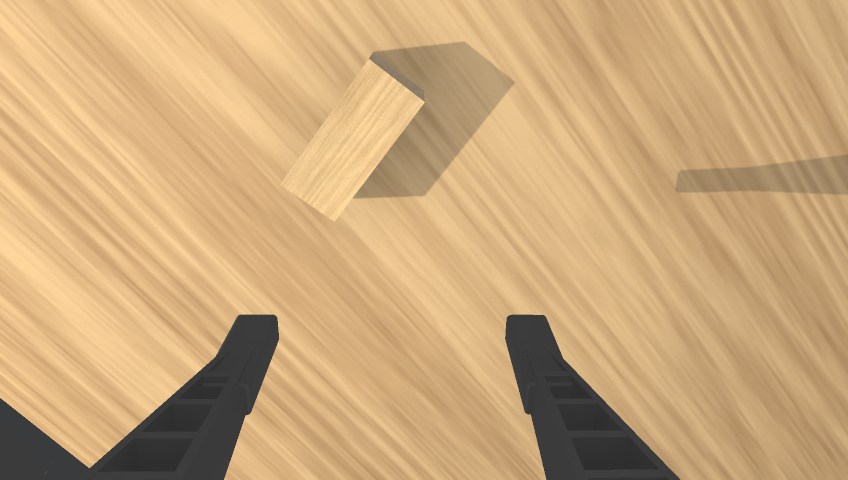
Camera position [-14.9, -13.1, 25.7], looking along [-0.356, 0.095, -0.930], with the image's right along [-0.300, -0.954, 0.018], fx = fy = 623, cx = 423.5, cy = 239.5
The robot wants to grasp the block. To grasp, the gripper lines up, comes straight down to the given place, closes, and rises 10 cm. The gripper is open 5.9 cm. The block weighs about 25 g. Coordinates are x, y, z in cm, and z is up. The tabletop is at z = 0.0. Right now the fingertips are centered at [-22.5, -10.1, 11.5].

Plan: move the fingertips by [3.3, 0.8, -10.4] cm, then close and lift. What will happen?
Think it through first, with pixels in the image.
Open fingertips: [280, 133] and [429, 134]
Their height above the table: 1.1 cm
Way in: clear.
The fingers overlap it by 1.8 cm from their tips.
Width at the pads: 3.5 cm
Once gripped, the pads press on it about 20° from head-on.
Weight: about 25 g
Center of mass: [354, 135], 0.0 cm horizontally from the middle of where it's gripped
The pads can hold that.
Answer: It's held firmly, and lifts cleanly.

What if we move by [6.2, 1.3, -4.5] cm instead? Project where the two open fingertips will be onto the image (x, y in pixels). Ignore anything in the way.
[186, 85] and [387, 87]

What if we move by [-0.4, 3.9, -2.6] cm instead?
[183, 330] and [375, 330]
